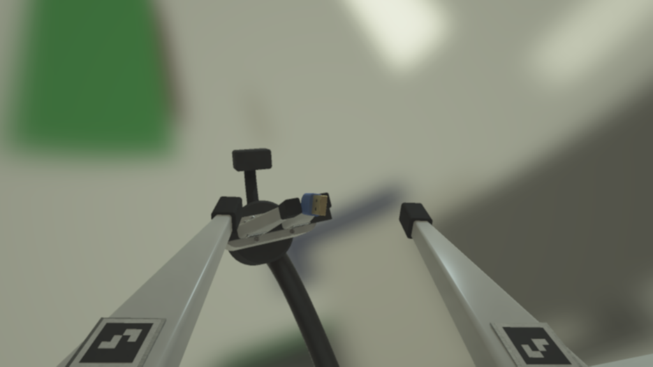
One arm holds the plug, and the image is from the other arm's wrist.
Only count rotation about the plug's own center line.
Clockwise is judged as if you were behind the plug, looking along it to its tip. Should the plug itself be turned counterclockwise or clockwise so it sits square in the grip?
Clockwise
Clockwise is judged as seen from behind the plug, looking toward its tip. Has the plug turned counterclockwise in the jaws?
Yes
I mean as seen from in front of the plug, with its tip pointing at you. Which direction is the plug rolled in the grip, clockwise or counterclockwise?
Clockwise
